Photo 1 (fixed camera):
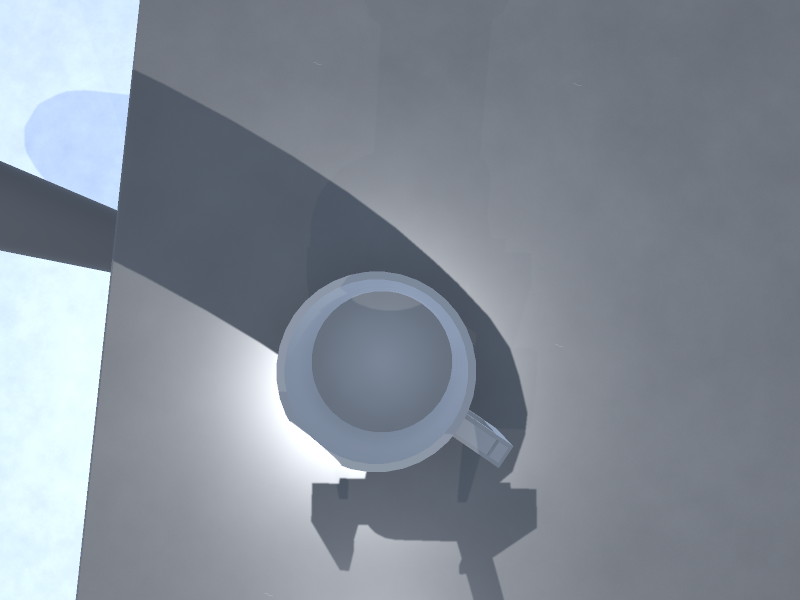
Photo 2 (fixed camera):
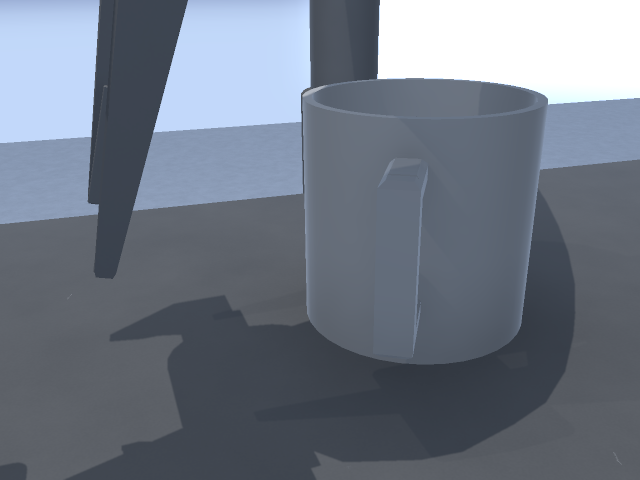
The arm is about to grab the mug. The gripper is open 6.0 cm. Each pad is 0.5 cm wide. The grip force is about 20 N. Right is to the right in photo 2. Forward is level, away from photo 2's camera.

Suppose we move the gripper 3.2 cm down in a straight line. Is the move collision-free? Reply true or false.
true
